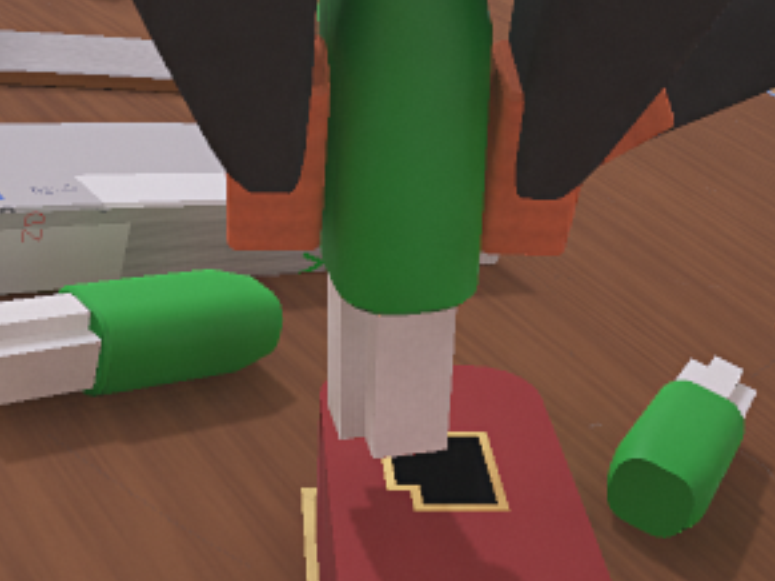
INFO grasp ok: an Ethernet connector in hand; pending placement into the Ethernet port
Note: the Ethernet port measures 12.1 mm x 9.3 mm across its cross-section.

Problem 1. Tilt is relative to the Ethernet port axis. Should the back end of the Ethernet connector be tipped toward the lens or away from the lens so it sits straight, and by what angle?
Away from the lens, 5.9°
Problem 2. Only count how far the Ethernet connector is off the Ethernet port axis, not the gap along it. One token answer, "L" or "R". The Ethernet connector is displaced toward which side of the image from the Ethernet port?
L
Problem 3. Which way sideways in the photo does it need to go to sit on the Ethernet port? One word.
right
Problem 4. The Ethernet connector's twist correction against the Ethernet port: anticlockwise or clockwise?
The twist correction is clockwise.
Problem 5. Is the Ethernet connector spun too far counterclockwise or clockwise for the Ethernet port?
Counterclockwise
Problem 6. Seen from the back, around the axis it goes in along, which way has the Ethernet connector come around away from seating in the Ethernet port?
Counterclockwise
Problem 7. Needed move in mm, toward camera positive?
-3.6 mm
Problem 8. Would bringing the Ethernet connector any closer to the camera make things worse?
Yes
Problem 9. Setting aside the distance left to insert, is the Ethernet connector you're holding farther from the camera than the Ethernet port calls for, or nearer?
Nearer
